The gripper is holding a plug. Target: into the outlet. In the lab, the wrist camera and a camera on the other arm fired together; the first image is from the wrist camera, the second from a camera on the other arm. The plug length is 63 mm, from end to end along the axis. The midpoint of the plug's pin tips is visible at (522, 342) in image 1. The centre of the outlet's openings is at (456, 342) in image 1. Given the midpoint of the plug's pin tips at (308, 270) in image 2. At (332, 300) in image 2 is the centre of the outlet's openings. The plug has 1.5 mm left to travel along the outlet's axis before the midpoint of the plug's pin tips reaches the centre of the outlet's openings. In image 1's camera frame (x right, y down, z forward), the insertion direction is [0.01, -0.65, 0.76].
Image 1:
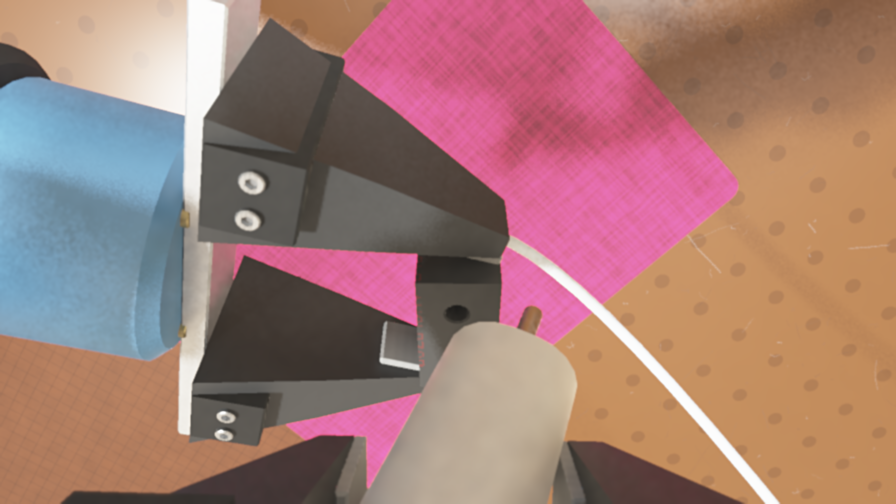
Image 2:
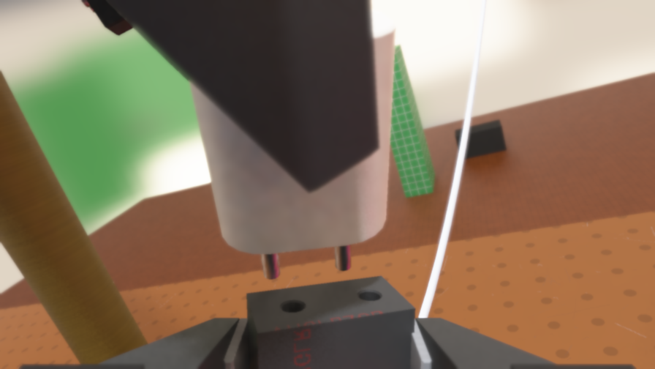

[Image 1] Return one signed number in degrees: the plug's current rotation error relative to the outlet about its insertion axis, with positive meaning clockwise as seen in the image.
10

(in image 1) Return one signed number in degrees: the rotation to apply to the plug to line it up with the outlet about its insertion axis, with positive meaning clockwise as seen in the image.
-10

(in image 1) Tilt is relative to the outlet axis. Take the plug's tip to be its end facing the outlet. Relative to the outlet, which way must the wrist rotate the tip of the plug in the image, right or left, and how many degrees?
Left, 19 degrees

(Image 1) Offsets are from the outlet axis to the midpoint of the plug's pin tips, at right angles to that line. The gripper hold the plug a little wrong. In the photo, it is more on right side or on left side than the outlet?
Right side

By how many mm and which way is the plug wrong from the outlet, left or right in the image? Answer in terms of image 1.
15 mm right

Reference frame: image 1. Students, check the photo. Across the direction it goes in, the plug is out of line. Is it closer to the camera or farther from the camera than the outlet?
Closer

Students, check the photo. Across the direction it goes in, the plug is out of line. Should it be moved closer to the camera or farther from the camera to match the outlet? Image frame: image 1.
Farther

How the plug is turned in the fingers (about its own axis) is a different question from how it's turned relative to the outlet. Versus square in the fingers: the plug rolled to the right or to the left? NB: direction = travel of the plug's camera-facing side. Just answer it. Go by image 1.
right

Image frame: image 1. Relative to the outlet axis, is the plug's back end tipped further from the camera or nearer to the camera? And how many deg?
10° nearer
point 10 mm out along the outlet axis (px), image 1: (456, 377)
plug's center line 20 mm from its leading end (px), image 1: (498, 403)
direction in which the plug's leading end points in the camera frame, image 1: [0.35, -0.49, 0.80]
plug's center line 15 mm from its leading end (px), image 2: (304, 226)
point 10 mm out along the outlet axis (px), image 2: (332, 260)
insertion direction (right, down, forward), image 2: [0.00, 0.98, 0.21]
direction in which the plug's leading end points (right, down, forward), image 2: [0.03, 0.84, 0.55]
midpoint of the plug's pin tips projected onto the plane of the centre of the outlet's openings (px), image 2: (308, 276)
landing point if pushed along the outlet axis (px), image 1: (521, 337)

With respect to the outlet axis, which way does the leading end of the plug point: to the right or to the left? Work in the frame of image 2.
right

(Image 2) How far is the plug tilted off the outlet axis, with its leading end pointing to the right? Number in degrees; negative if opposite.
2
